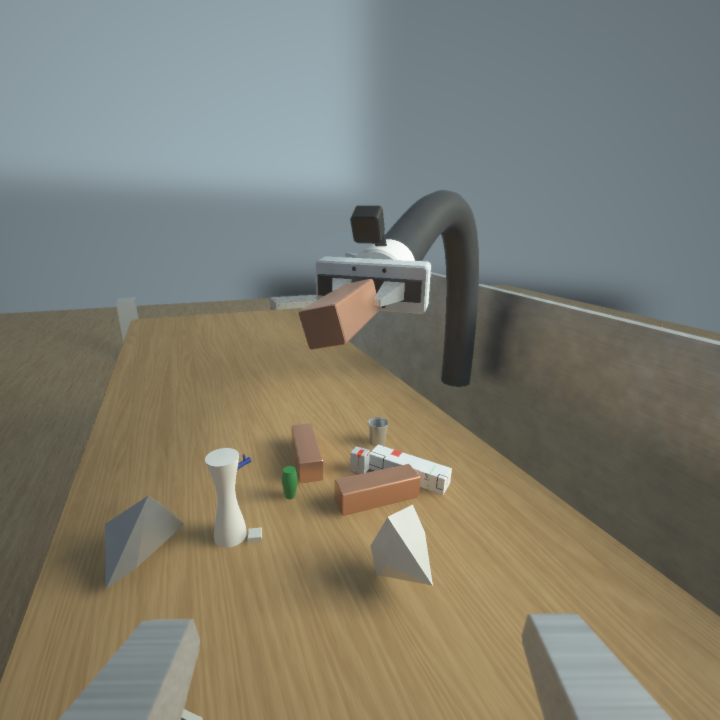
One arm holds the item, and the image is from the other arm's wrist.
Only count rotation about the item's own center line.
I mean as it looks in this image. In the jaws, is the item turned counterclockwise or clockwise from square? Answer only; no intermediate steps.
Counterclockwise
